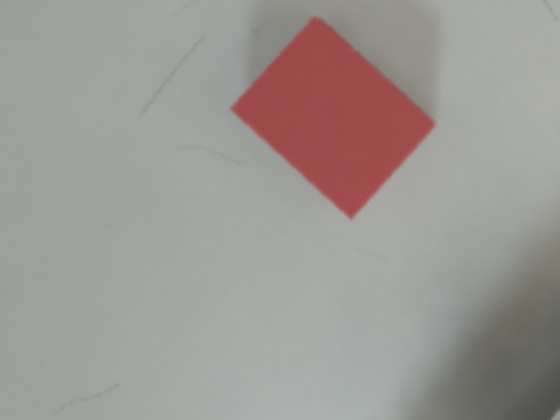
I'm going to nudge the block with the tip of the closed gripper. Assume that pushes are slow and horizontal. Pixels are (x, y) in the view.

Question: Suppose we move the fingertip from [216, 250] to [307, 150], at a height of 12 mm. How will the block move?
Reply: It slides along with almost no turn.
